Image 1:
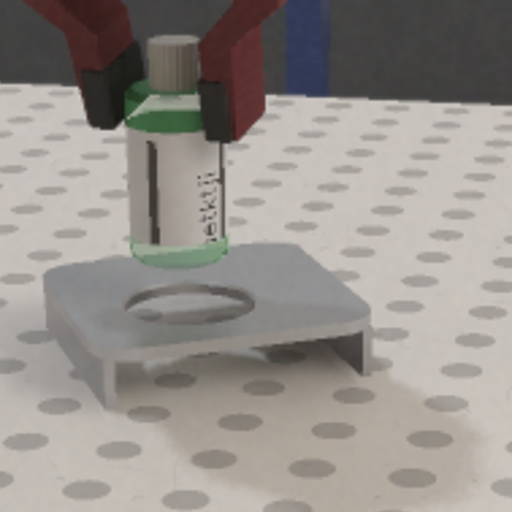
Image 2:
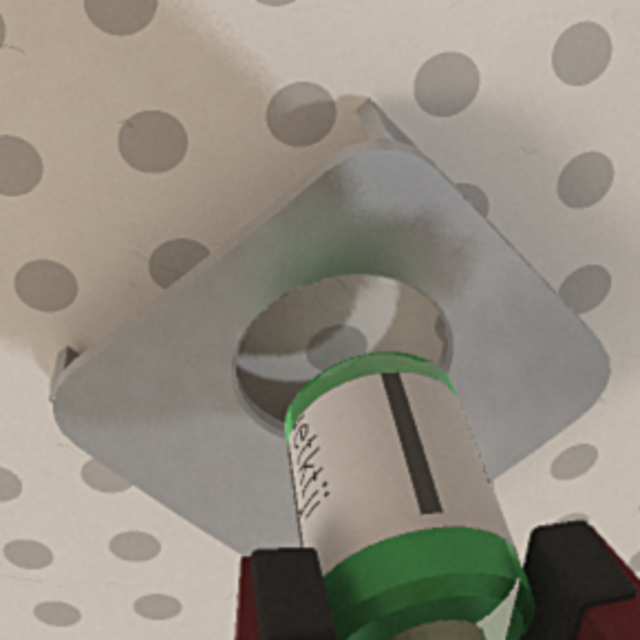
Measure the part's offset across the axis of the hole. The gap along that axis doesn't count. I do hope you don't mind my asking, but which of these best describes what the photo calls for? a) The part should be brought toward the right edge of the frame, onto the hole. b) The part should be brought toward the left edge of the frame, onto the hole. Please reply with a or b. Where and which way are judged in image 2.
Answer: b

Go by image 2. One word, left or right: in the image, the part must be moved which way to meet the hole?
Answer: left
